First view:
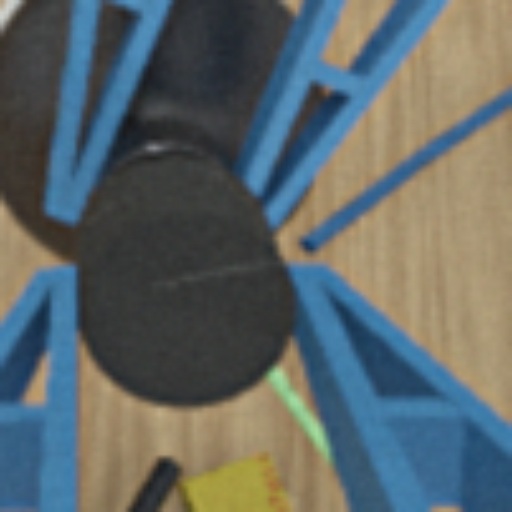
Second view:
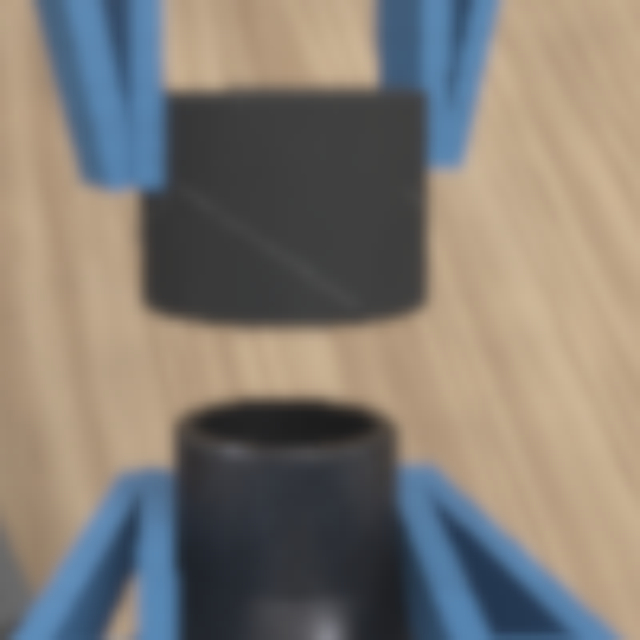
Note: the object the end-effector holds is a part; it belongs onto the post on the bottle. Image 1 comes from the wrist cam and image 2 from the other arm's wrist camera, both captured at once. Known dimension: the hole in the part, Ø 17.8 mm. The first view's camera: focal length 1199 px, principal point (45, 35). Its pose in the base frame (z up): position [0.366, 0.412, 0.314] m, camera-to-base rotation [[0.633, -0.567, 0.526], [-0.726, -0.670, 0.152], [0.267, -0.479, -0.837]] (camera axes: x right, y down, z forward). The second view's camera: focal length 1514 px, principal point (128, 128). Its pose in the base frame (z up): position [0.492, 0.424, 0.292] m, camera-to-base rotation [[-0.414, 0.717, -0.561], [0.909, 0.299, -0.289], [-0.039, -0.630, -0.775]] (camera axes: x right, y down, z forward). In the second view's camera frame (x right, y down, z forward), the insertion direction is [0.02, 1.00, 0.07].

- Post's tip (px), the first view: (168, 212)
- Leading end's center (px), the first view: (174, 245)
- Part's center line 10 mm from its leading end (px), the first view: (181, 285)
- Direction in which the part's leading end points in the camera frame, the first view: [0.03, -0.25, 0.97]
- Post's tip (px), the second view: (285, 422)
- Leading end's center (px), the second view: (283, 302)
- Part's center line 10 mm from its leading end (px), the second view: (281, 171)
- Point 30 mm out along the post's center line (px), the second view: (279, 28)
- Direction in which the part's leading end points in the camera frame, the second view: [0.02, 1.00, 0.07]
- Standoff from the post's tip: 9.3 mm
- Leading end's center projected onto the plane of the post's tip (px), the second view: (285, 422)
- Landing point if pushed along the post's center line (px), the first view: (168, 212)
